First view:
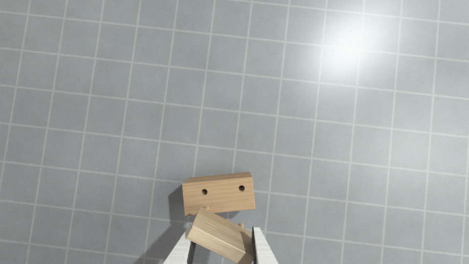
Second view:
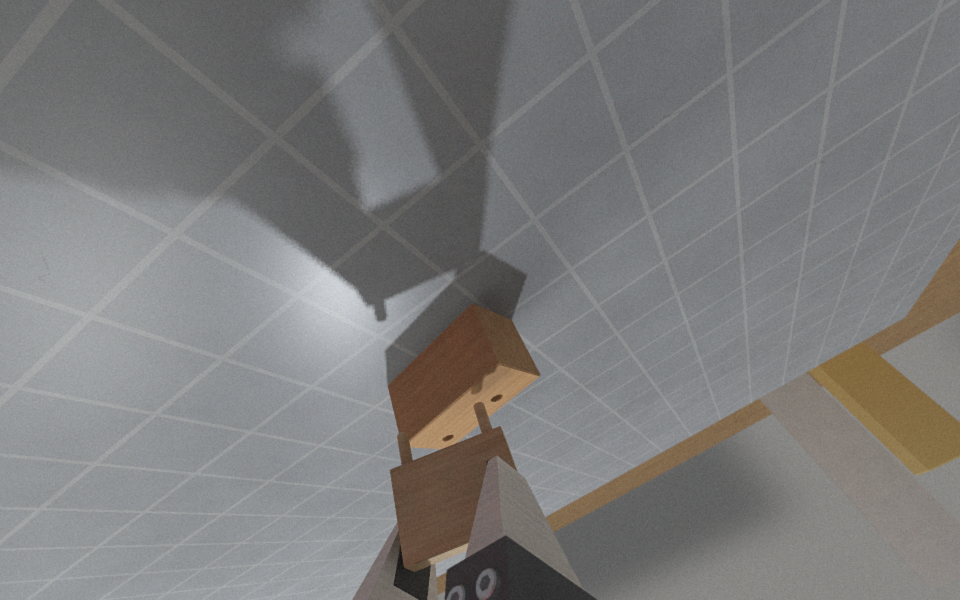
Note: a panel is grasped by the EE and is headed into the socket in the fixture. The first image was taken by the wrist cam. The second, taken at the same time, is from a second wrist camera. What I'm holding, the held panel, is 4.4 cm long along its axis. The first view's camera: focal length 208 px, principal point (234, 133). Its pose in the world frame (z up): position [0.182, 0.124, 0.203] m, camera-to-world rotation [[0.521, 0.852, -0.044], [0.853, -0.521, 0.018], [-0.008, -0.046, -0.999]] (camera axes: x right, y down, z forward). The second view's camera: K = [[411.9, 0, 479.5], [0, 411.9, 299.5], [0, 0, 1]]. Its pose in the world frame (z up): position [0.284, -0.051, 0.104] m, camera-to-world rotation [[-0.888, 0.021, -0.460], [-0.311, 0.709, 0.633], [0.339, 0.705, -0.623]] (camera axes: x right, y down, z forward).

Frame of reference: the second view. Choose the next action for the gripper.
Swing the panel's back end 3 deg to the right and 3 deg further from the camera, pivoting on its leading end. Turn it 33 deg anticlockwise, as seen from its back end. Shift the panel 12 mm to the right and 16 mm further from the camera. Then push it straight in.

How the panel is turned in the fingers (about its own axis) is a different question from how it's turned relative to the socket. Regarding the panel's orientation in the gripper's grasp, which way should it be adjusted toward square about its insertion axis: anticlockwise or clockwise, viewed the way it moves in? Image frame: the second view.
Anticlockwise

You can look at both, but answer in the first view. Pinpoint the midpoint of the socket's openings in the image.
(222, 190)

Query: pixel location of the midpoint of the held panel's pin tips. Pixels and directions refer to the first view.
(223, 216)

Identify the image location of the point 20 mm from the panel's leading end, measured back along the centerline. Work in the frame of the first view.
(222, 228)

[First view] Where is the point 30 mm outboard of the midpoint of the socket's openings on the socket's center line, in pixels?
(220, 200)

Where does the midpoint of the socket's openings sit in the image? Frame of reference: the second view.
(471, 418)

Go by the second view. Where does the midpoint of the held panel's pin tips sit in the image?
(440, 418)

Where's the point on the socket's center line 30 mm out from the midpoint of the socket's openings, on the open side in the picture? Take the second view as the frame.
(498, 490)

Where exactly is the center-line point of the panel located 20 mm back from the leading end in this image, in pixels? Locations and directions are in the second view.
(453, 469)

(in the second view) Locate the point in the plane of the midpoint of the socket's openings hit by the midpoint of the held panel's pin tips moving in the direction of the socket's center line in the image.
(438, 412)

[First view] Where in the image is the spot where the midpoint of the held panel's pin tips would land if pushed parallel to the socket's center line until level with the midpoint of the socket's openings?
(224, 215)

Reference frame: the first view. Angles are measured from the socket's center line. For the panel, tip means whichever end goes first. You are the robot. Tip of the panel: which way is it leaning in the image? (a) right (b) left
b

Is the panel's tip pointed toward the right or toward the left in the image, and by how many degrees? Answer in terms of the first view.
Toward the left, 2°

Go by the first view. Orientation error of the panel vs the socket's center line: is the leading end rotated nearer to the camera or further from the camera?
nearer

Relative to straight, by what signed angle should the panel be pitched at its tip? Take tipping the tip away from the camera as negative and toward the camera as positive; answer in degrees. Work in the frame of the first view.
-4°
